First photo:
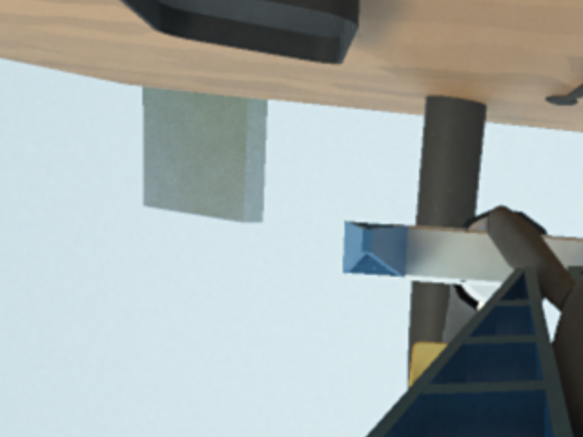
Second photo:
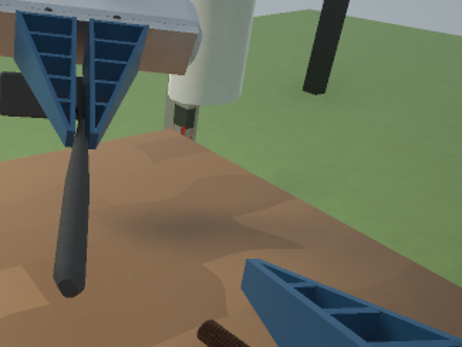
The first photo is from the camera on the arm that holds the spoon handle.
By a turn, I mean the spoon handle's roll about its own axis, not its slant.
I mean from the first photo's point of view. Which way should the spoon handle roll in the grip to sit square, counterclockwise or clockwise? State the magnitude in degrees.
27° counterclockwise
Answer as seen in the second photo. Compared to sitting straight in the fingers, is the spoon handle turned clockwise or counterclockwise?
Counterclockwise
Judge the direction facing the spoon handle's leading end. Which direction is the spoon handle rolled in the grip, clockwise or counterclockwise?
Counterclockwise
